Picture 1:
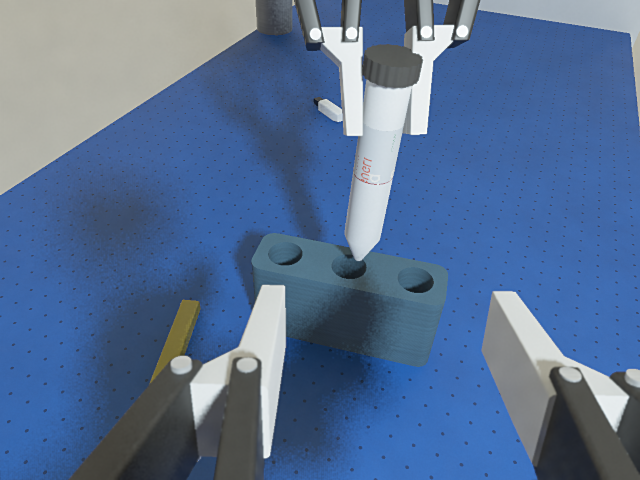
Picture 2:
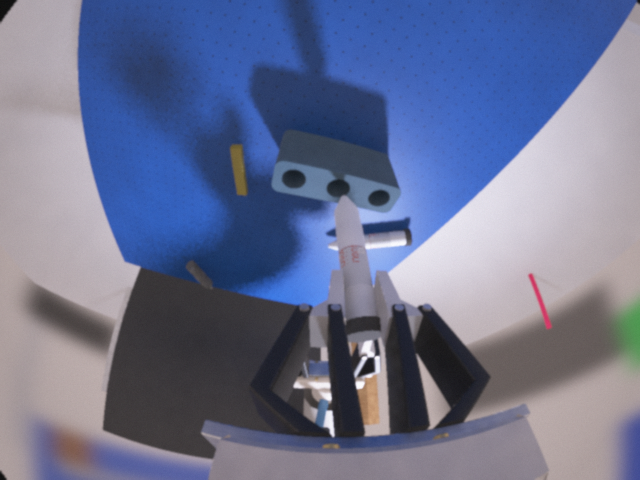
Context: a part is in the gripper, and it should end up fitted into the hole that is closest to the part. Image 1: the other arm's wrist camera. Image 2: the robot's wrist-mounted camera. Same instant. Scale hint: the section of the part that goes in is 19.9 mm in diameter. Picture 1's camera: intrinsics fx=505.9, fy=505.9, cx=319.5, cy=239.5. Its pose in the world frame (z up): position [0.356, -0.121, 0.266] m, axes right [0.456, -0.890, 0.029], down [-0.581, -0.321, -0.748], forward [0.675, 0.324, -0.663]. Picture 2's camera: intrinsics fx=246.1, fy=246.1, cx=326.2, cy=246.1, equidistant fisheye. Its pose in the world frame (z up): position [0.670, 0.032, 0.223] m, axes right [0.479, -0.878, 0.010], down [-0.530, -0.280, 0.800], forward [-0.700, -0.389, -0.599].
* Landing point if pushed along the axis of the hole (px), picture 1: x=357, y=269
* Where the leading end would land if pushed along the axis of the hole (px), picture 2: x=343, y=190
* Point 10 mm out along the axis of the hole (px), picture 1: x=350, y=254
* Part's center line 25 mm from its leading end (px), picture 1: x=364, y=224
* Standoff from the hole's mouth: 9 mm
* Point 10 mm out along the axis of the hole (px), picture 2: x=338, y=196
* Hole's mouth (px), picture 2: x=338, y=188

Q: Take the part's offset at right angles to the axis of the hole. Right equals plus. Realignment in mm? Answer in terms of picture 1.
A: -5 mm

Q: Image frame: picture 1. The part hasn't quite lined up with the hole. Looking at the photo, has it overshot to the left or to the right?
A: It has overshot to the right.
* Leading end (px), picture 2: x=344, y=197
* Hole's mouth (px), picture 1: x=349, y=266
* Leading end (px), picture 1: x=358, y=257
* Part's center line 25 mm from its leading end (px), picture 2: x=347, y=219

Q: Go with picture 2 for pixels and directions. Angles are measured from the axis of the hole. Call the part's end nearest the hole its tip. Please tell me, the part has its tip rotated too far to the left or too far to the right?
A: Too far to the left.

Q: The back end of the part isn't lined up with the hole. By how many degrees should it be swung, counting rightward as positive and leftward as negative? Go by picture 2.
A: -2.8°
